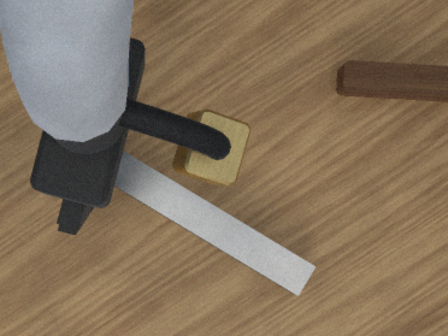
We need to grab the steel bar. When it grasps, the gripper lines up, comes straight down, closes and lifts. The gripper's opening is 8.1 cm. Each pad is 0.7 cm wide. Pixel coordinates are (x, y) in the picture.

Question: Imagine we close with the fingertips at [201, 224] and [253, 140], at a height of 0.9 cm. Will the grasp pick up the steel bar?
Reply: No
